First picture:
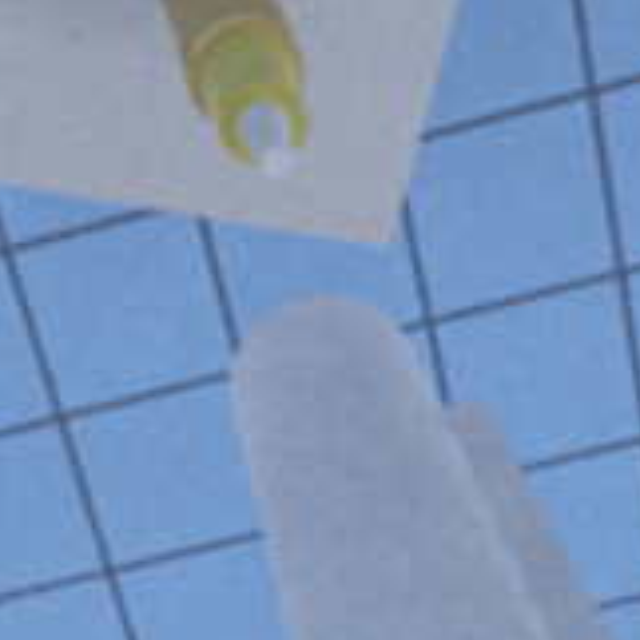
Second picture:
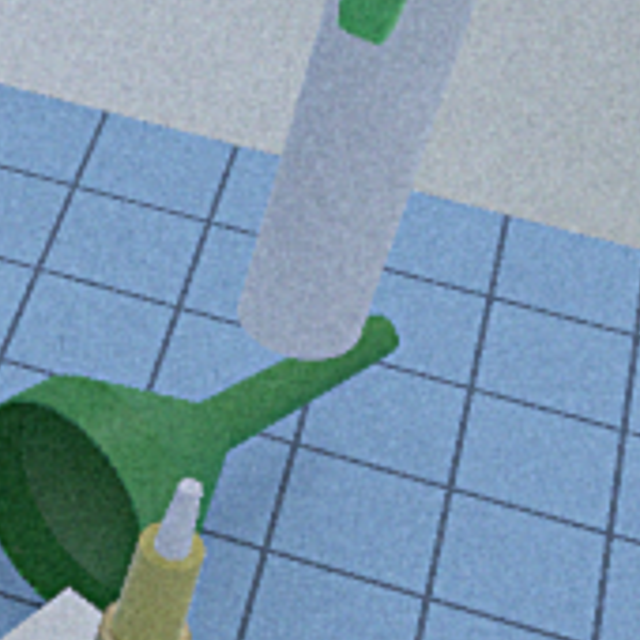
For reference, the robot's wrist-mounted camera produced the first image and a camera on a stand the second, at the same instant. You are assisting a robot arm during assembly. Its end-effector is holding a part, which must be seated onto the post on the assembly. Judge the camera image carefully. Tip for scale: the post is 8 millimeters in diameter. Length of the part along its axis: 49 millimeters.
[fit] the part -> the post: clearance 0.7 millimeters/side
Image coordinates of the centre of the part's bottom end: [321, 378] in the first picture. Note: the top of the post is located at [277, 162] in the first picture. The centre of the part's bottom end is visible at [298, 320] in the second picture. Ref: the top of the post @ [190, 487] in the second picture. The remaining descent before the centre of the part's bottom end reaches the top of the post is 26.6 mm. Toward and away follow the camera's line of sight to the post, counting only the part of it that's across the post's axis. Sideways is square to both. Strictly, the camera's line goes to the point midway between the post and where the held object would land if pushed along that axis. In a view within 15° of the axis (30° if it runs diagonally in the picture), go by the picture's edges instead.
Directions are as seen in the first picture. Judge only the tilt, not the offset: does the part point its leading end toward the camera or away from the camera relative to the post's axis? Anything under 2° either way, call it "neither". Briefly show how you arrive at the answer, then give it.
Leading end at [321, 378]
20 mm back along its center line: [377, 535]
If it were straight, that would be at [373, 540]
The difference has a component of 3.9 px toward the camera
At about 16.04 px/mm, that's 3.9 / 16.04 = 0.2 mm
Its back end leans asin(0.2 / 20) = 1° that way, so its leading end points away from the camera
So: neither
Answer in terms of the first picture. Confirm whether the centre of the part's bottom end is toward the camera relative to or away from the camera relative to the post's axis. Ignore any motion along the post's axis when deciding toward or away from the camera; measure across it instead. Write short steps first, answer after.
The first picture: leading end at [321, 378], post at [277, 162]
The second picture: leading end at [298, 320], post at [190, 487]
Let g be the gap along the axis, d the offset away from the first picture's camera, and s the offset to the right in the first picture
s ≈ -1.8 mm
In the first picture it looks 13.7 mm out along the axis: 0.34 g + 0.94 d + 0.02 s = 13.7
In the second picture it looks 18.0 mm out along the axis: 0.72 g + 0.05 d + 0.7 s = 18.0
Solving: g = 26.4 mm, d = 5.1 mm
So: away
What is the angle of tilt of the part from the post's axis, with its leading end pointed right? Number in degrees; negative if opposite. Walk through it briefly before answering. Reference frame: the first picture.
Leading end at [321, 378]
20 mm back along its center line: [377, 535]
If it were straight, that would be at [373, 540]
The difference has a component of 5.4 px right
At about 19.02 px/mm, that's 5.4 / 19.02 = 0.3 mm
Its back end leans asin(0.3 / 20) = 1° that way, so its leading end points left
So: -1
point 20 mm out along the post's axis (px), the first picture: [312, 262]
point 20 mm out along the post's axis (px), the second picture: [233, 348]
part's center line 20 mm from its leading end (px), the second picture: [352, 149]
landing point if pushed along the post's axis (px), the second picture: [234, 510]
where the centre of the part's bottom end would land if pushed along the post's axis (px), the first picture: [273, 227]
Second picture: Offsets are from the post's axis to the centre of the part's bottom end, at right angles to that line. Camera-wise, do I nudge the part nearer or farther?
farther
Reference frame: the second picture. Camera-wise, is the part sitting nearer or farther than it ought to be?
nearer
